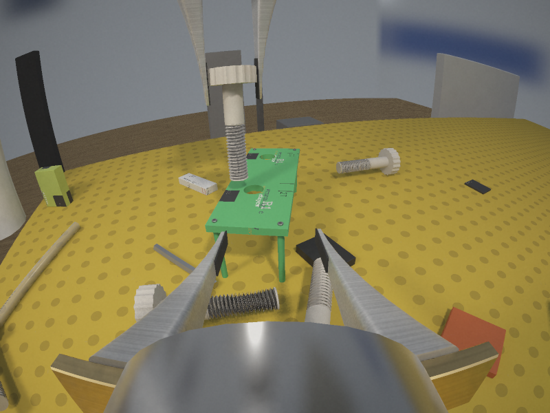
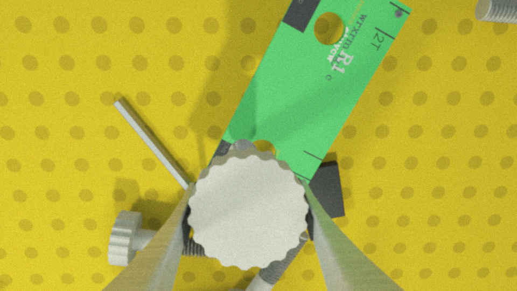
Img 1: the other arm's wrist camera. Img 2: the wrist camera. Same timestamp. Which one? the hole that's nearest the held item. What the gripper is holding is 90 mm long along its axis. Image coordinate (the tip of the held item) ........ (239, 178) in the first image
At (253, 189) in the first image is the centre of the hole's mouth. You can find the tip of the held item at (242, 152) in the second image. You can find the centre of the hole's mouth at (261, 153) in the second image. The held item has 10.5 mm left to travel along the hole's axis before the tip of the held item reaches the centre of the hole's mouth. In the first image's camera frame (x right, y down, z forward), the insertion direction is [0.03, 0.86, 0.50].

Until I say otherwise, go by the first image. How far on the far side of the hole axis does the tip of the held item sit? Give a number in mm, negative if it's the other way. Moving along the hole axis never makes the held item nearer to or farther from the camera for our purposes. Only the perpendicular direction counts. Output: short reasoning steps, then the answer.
The first image: tip at (239, 178), hole at (253, 189)
The second image: tip at (242, 152), hole at (261, 153)
Let g be the gap along the axis, d the offset away from the first image's camera, and s the offset to the right in the first image
s ≈ -11.3 mm
In the first image it looks 10.1 mm out along the axis: 0.89 g + 0.45 d + 0.01 s = 10.1
In the second image it looks -1.7 mm out along the axis: 0.32 g - 0.89 d + 0.31 s = -1.7
Solving: g = 10.6 mm, d = 1.8 mm
Answer: 1.8

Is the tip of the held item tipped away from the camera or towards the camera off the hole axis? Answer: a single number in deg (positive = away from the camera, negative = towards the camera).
-6

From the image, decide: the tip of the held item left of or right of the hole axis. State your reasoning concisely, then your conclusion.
Tip at (239, 178), hole at (253, 189)
Gap along the axis ≈ 10.5 mm
Pushed straight in, it lands at (240, 189)
Its miss has a component of 13.3 px left
Scale that way ≈ 1.18 px/mm
Offset = 13.3 / 1.18 = 11.3 mm
Answer: left
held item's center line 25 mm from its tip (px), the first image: (236, 149)
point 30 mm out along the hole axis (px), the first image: (251, 156)
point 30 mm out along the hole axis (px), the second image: (263, 172)
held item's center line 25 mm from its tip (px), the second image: (243, 163)
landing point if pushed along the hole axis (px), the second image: (243, 146)
